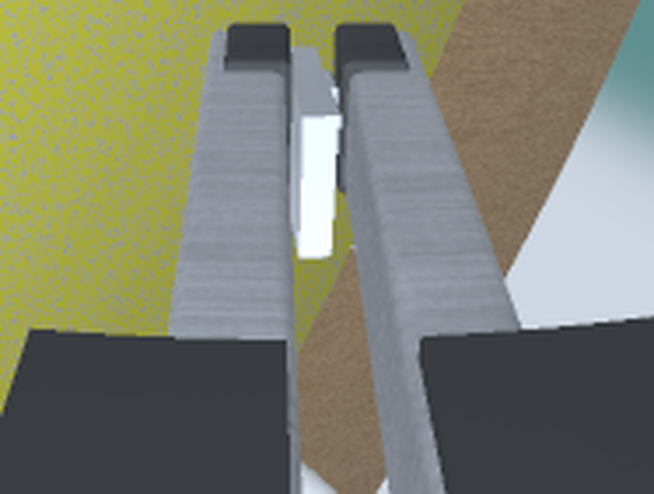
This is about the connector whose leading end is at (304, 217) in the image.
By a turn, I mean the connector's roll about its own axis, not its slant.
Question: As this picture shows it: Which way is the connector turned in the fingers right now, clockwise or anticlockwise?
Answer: Anticlockwise

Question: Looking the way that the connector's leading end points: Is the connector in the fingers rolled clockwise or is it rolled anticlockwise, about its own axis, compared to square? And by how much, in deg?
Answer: 6° anticlockwise
